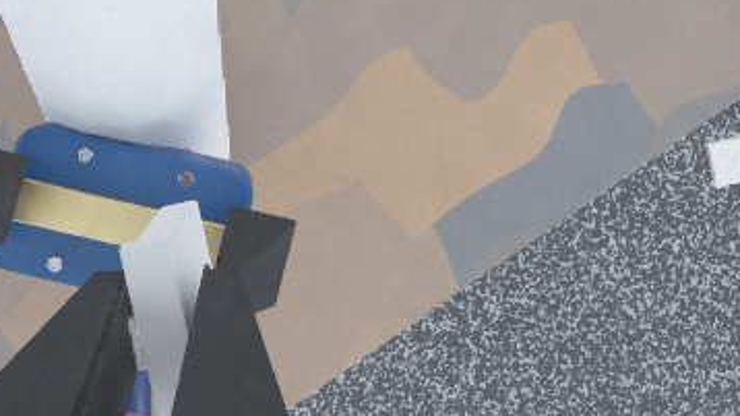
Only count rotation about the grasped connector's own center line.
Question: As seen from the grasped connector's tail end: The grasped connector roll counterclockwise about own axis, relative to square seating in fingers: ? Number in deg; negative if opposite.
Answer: 12
